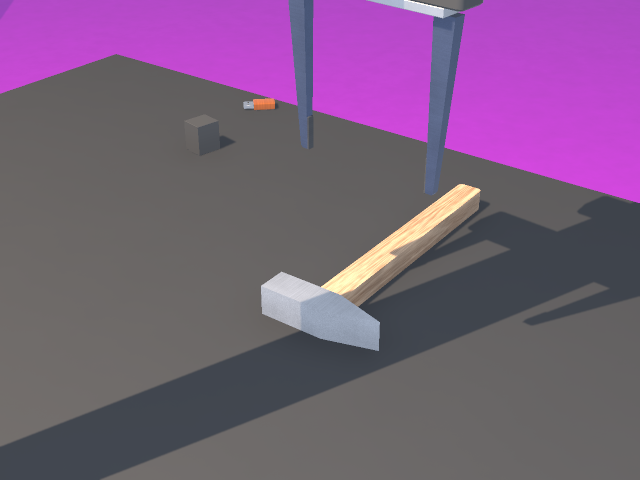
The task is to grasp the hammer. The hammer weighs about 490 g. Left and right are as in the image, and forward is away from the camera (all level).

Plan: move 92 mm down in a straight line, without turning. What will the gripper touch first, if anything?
Nothing
